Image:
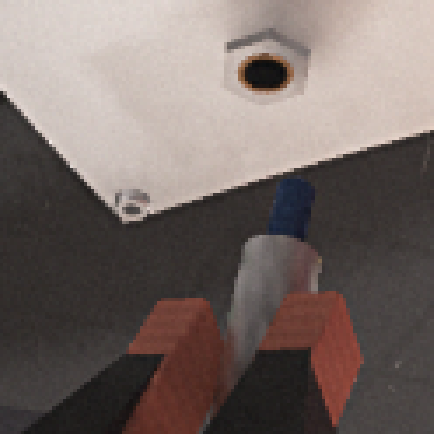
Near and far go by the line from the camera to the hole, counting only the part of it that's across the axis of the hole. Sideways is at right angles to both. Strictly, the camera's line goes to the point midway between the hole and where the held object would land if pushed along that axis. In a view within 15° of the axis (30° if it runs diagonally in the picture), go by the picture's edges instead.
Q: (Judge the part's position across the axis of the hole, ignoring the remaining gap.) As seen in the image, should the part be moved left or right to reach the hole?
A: Left
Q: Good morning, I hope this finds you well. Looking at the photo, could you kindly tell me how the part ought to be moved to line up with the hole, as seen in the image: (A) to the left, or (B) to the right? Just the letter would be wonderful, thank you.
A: A
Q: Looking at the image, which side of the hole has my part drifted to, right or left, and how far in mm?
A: Right, 5 mm
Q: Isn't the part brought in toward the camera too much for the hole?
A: No
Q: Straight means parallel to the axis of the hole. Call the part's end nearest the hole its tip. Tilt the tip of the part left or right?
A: Left
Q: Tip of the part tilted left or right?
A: Right
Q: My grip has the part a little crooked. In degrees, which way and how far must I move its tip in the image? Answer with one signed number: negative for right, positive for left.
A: 10°
